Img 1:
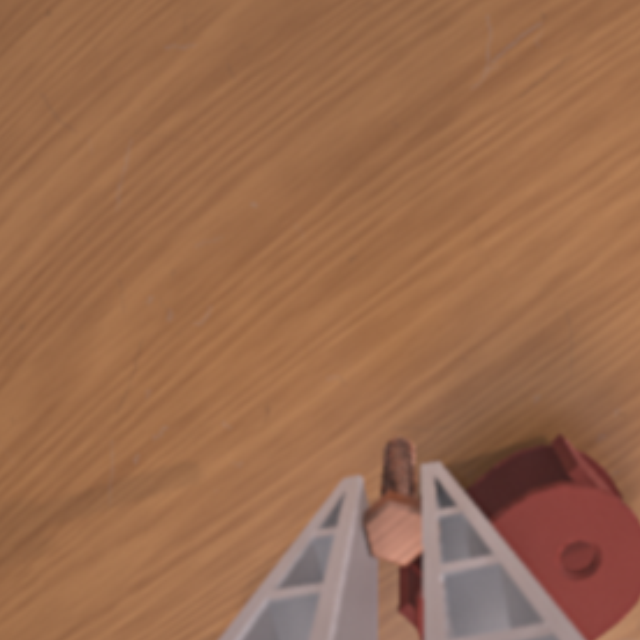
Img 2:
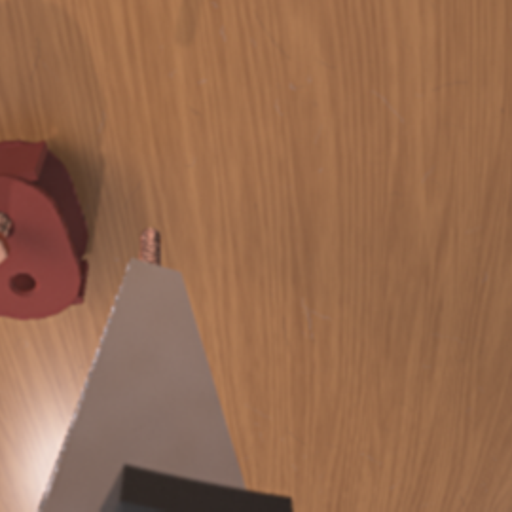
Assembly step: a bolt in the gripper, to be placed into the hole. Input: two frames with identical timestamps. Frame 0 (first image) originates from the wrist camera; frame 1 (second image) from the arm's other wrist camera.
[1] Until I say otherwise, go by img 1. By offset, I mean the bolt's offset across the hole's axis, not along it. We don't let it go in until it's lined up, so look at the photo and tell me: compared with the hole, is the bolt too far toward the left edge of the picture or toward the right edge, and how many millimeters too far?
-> Toward the left edge, 28.9 mm
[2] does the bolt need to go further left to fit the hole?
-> no
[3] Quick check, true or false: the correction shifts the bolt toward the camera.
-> False
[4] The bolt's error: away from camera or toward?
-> Toward the camera.
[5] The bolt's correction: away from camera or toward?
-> Away from the camera.
